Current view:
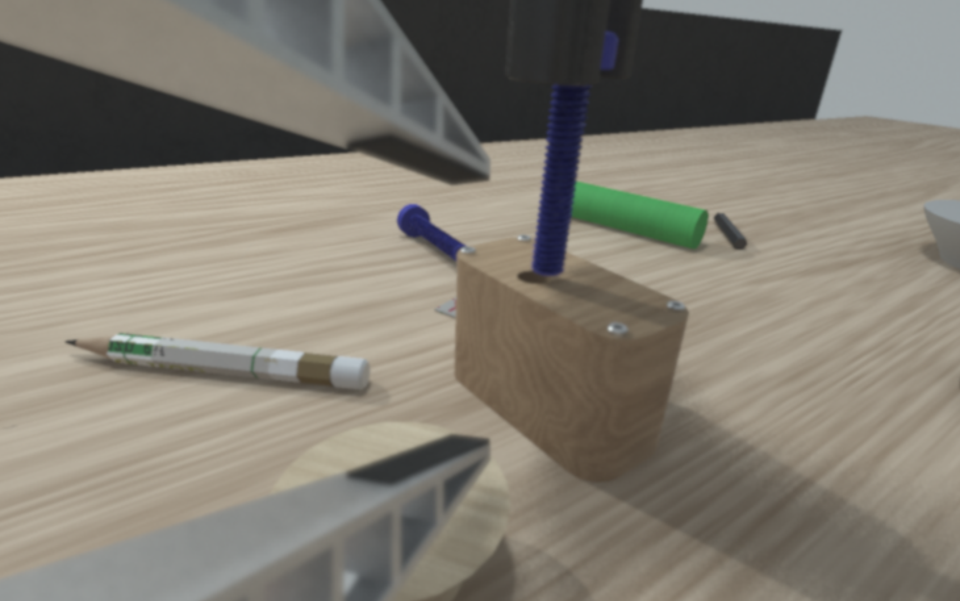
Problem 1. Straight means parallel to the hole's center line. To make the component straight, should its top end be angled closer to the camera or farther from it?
It should be angled farther from the camera.
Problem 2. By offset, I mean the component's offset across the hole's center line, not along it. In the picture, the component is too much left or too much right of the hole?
Too much right
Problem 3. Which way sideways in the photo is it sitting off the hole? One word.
right
